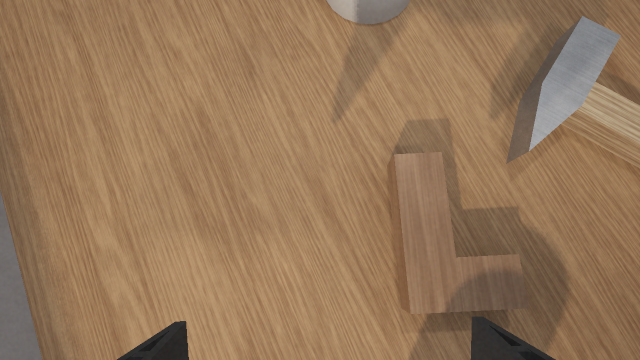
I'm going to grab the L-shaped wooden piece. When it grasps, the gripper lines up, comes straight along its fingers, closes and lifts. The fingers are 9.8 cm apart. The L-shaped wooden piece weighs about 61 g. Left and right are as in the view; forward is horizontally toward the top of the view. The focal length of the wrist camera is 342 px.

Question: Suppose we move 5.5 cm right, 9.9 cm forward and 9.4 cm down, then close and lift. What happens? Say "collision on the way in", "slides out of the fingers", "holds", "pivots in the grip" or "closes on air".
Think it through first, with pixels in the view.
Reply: Open fingertips: (335, 154) and (480, 151)
Their height above the table: 1.1 cm
Way in: clear.
The fingers overlap it by 1.9 cm from their tips.
Width at the pads: 2.9 cm
Once gripped, the pads press on it head-on.
Weight: about 61 g
Center of mass: (437, 244)
The pads can hold that.
Answer: holds

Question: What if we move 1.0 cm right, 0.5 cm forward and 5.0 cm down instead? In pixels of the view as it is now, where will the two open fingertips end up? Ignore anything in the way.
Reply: (249, 309) and (449, 305)

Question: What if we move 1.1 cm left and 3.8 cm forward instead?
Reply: (167, 233) and (430, 228)

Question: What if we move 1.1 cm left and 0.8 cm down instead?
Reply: (167, 339) and (433, 335)

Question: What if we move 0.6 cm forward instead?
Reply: (189, 326) and (469, 321)

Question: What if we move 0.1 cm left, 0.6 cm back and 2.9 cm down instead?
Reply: (211, 343) and (443, 339)

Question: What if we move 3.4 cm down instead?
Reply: (217, 326) and (439, 322)
